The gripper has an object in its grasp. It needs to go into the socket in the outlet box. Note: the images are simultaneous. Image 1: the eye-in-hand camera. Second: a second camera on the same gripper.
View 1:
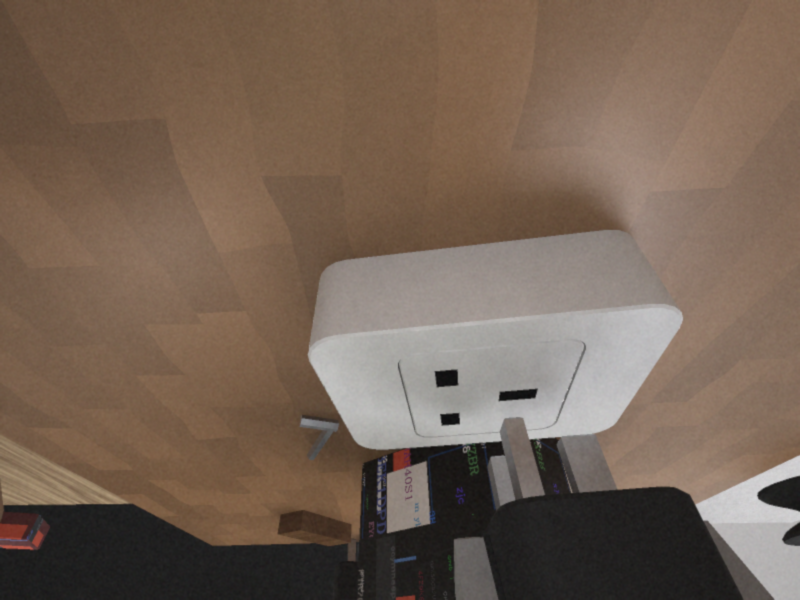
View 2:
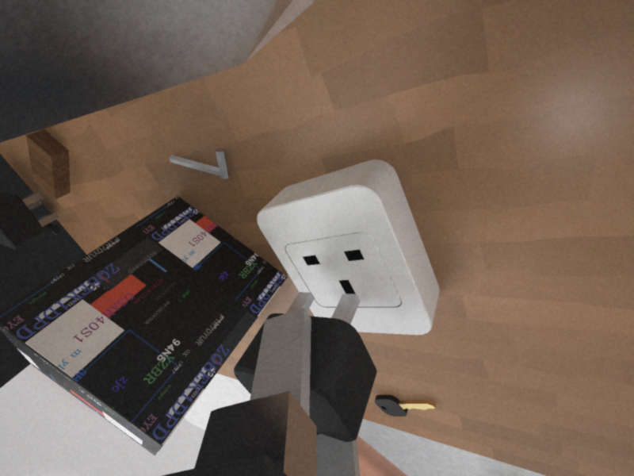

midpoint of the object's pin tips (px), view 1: (543,439)
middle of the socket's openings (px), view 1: (487,397)
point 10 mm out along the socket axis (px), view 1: (494,437)
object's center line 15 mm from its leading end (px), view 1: (564,510)
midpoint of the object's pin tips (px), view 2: (336,311)
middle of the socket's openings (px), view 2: (340,275)
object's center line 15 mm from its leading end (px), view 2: (322,339)
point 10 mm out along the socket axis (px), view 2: (331,291)
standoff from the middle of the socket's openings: 10.3 mm
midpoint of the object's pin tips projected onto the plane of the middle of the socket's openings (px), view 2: (345,294)
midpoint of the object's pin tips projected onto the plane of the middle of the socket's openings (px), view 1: (532,399)
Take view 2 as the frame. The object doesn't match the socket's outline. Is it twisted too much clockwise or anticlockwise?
clockwise
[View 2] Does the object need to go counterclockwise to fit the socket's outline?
Yes
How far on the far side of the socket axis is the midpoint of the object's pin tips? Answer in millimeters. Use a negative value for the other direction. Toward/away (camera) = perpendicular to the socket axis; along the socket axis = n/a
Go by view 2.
10.3
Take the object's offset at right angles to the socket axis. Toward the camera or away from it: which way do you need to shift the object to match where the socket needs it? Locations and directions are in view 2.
Toward
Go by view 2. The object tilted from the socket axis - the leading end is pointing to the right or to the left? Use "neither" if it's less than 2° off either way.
neither
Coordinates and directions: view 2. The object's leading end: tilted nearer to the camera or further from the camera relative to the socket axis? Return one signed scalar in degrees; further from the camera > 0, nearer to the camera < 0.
-1
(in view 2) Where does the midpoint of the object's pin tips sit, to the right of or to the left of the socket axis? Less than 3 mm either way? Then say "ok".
right
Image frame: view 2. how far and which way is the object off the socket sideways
5.7 mm right
